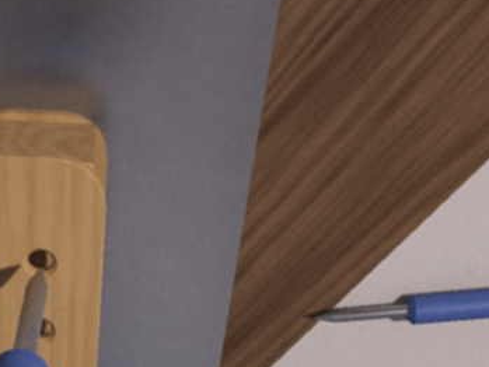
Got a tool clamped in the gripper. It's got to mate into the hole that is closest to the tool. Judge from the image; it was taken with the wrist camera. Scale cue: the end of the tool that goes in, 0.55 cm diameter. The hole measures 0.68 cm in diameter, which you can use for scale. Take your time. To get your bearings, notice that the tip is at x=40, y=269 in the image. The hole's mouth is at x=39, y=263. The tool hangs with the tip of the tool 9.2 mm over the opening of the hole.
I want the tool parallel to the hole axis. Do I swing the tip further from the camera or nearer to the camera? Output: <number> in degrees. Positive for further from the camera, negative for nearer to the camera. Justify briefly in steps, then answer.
If it were straight, the tool would be seen about 31° from end-on
It's seen about 33° from end-on
Its back end leans 33 - 31 = 2° further from the camera, so its tip points nearer to the camera
Answer: +2
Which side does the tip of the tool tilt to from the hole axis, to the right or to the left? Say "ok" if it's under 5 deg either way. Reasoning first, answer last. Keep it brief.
Tip at x=40, y=269
30 mm back along its center line: x=26, y=340
If it were straight, that would be at x=31, y=336
The difference has a component of 4.3 px to the left
At about 4.33 px/mm, that's 4.3 / 4.33 = 1.0 mm
Its back end leans asin(1.0 / 30) = 2° that way, so its tip points to the right
Answer: ok
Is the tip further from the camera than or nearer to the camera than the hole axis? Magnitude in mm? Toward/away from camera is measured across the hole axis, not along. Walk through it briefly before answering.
Tip at x=40, y=269, hole at x=39, y=263
Gap along the axis ≈ 9.2 mm
Pushed straight in, it lands at x=43, y=251
Its miss has a component of 12.6 px nearer to the camera
Scale that way ≈ 3.29 px/mm
Offset = 12.6 / 3.29 = 3.8 mm
Answer: 3.8 mm nearer
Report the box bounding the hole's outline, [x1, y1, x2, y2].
[27, 252, 52, 274]
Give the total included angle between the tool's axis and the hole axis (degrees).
3
